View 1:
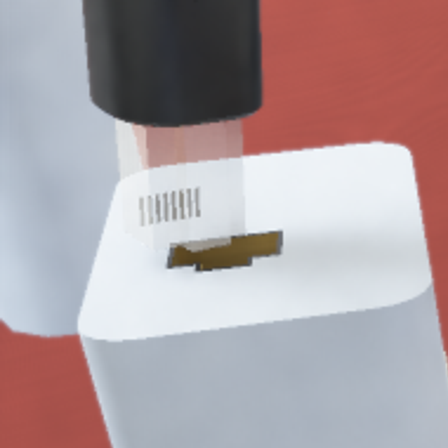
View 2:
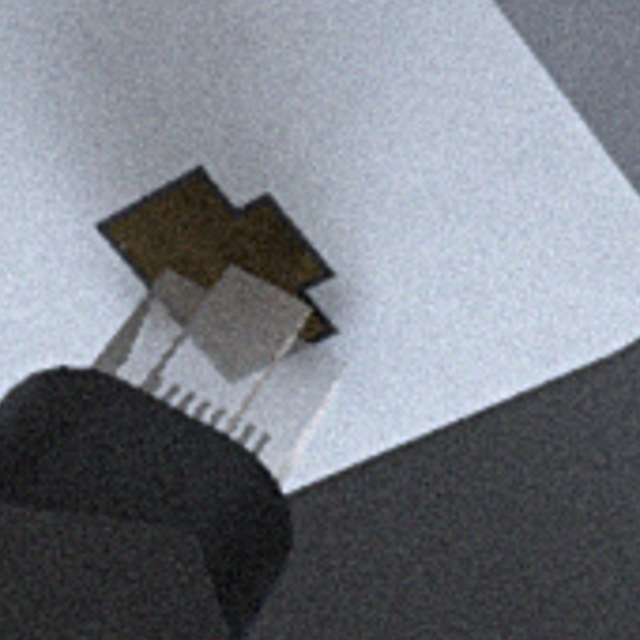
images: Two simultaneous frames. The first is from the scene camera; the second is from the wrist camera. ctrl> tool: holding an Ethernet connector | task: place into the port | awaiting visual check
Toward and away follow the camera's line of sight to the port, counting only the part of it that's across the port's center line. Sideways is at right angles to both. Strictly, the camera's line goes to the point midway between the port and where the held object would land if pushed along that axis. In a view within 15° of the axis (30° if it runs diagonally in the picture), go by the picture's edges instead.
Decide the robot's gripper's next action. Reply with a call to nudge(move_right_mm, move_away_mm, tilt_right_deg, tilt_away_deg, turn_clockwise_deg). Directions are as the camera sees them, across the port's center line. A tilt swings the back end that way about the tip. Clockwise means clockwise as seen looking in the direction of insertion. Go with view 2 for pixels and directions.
nudge(-2.9, -2.9, 8, 5, 33)
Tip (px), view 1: (185, 234)
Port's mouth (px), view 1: (225, 249)
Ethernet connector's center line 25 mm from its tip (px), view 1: (173, 14)
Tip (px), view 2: (238, 358)
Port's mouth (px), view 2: (216, 278)
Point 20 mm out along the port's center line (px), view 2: (110, 514)
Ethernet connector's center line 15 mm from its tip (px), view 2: (135, 500)
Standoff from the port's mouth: 2.1 mm
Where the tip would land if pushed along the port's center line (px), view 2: (247, 335)
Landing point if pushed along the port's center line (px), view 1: (190, 250)
